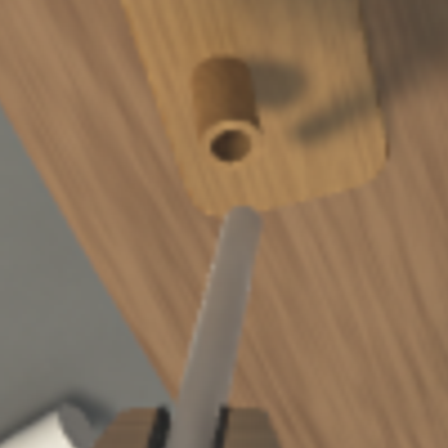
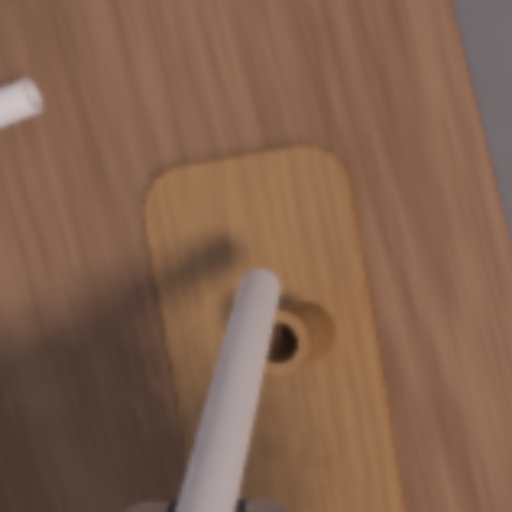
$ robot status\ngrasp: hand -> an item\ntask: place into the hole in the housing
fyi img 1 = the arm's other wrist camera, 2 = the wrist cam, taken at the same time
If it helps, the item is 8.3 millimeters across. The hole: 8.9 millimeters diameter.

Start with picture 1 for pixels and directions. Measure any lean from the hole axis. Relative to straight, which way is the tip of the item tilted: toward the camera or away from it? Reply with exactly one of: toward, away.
away
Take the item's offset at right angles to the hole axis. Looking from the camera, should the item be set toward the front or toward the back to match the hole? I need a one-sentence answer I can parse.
It should be set toward the front.
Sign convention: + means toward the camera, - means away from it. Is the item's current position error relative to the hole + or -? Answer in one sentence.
The error is -.
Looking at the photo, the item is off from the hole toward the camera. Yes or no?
No
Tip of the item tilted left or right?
Right
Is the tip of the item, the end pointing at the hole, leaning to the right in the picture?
Yes
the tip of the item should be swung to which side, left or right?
left
